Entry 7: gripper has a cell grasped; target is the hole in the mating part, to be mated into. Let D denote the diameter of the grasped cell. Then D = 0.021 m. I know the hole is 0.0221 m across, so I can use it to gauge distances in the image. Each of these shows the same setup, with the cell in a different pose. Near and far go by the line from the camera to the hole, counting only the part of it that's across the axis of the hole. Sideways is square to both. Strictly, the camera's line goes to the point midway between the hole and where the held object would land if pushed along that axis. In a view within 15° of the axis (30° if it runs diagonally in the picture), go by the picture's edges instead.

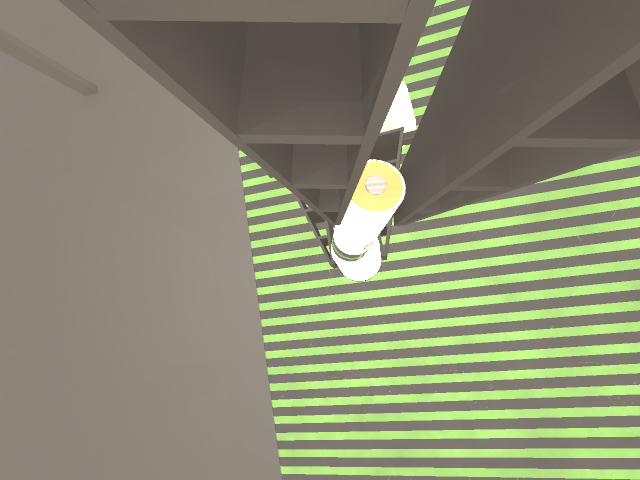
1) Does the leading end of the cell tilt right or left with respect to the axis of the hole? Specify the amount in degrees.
13° left
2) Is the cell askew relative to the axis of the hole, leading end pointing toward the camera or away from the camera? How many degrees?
8° away
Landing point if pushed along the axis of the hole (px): (354, 256)
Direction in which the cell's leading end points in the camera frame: [0.00, 0.28, 0.96]
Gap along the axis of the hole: 23.9 mm

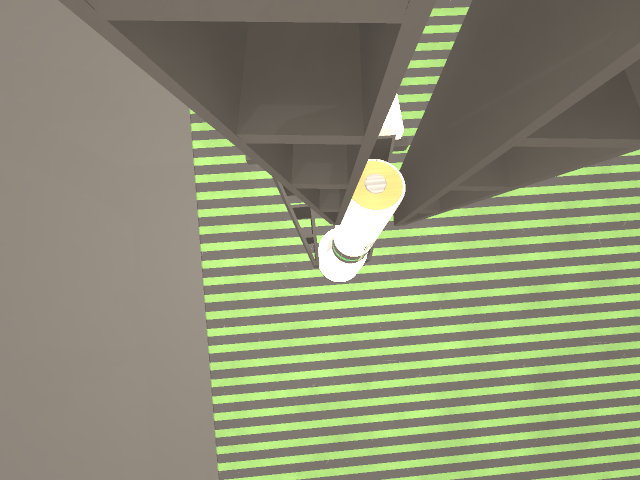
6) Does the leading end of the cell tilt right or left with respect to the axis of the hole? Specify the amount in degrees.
0°
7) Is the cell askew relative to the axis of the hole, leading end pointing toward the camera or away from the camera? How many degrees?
0°
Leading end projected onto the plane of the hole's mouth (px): (345, 256)
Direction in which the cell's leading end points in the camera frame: [0.00, 0.31, 0.95]
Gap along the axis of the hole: 22.4 mm

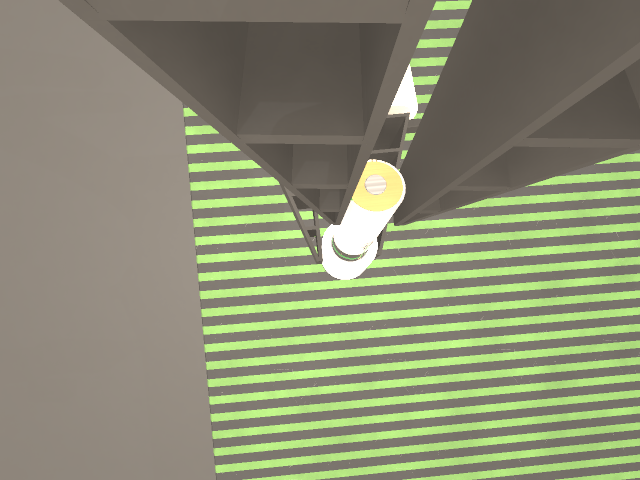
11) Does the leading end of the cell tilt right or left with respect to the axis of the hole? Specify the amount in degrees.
0°
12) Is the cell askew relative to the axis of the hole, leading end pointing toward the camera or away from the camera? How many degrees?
0°
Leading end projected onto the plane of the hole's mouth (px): (349, 244)
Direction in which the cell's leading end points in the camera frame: [0.00, 0.28, 0.96]
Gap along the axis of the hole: 0.2 mm

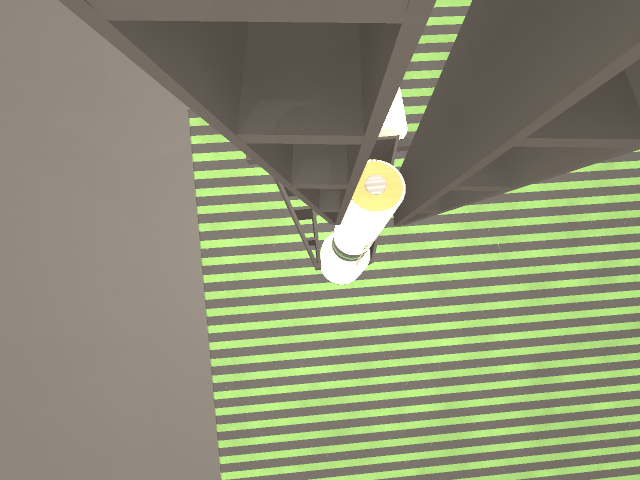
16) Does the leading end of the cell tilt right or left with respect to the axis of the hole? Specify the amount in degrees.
0°
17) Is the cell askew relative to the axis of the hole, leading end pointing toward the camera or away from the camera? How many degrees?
0°
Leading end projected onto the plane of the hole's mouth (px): (345, 253)
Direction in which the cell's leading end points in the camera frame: [0.00, 0.28, 0.96]
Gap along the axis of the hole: 21.5 mm

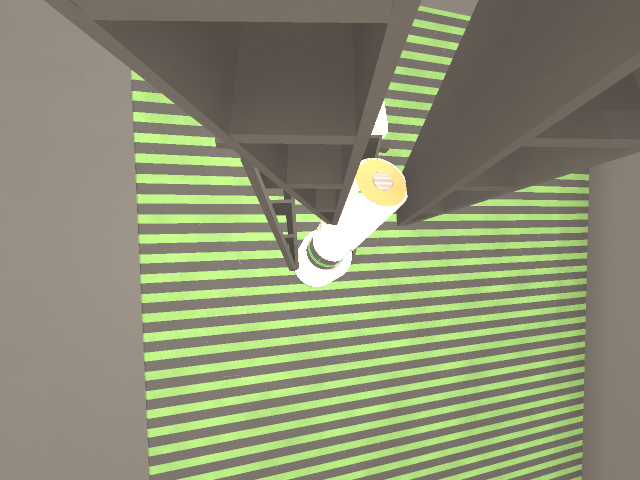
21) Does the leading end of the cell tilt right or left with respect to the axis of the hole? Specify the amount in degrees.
2° left
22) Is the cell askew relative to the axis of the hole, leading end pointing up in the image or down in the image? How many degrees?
5° down
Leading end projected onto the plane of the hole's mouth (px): (319, 256)
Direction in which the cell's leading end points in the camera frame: [-0.25, 0.37, 0.89]
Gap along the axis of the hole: 10.4 mm
